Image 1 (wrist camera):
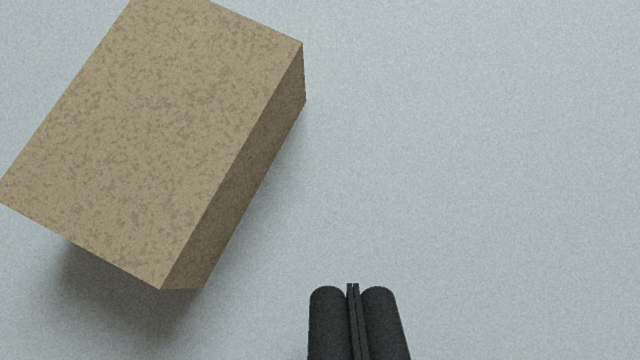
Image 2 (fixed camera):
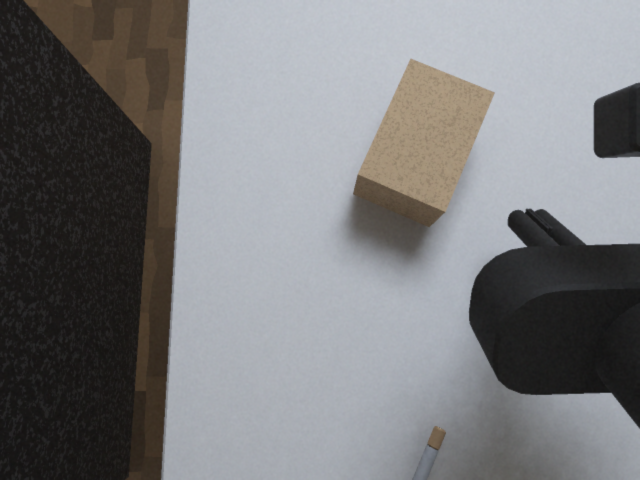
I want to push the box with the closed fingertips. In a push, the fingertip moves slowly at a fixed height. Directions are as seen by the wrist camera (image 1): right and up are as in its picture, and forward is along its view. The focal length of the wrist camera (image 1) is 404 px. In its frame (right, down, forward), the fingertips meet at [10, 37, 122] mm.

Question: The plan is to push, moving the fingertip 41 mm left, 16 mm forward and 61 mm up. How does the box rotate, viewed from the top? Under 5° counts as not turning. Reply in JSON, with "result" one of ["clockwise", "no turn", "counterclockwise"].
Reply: {"result": "counterclockwise"}

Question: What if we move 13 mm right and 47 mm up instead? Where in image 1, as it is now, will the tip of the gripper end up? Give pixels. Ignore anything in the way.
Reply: [394, 144]

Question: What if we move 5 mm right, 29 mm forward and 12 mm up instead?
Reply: [359, 245]

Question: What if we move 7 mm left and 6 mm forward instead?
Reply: [329, 295]

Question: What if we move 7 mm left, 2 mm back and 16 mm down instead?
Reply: [329, 354]
